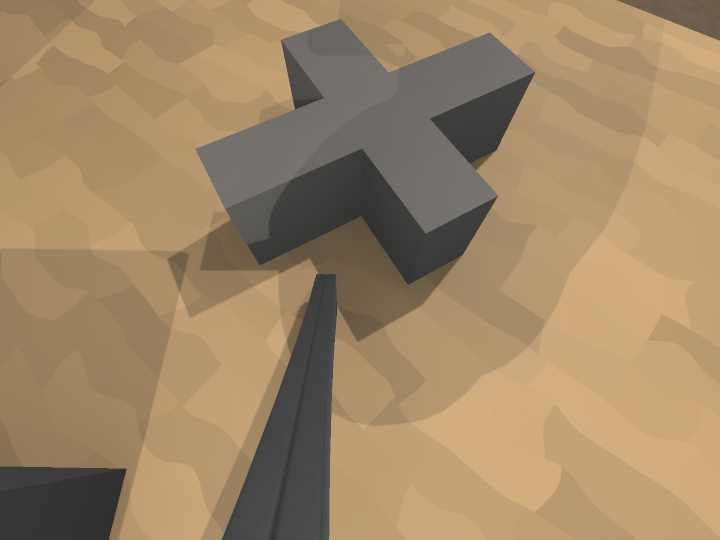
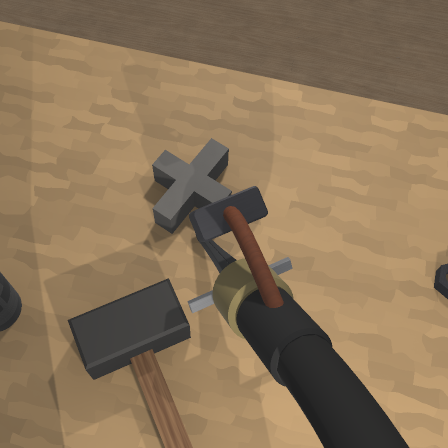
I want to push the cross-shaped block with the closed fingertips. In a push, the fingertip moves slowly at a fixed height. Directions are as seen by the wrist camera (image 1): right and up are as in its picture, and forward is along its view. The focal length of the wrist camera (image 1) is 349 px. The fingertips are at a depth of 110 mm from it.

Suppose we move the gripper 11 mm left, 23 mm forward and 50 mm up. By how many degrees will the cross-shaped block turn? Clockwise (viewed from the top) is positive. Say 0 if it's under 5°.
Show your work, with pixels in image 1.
The push goes from (327, 291) to (303, 154).
In image 1, it goes mostly up.
The center of mass is at (373, 149). Projected to the push's height, it's at (372, 172).
The push's line passes left of the center of mass.
Pushing up, left of the center of mass, turns it clockwise.
Answer: 36

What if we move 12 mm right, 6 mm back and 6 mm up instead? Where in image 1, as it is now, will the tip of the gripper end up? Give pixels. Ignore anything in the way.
(366, 273)
